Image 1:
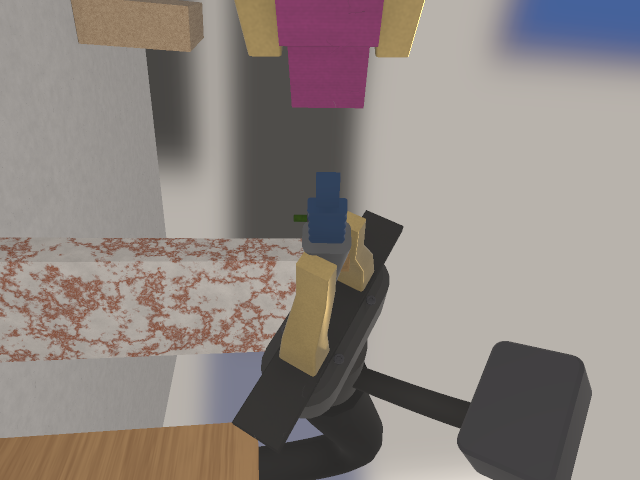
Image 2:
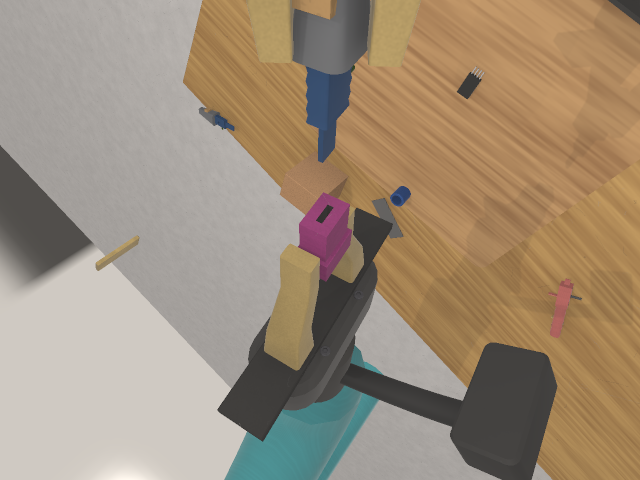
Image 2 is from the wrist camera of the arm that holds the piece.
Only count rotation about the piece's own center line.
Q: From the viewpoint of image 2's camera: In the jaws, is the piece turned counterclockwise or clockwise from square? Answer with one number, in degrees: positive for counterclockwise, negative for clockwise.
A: -28

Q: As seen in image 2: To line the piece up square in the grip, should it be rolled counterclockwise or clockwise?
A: counterclockwise

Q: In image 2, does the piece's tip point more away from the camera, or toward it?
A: away

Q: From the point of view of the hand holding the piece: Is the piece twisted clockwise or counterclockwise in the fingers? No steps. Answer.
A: clockwise

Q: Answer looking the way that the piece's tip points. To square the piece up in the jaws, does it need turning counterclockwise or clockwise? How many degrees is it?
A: 28 deg counterclockwise
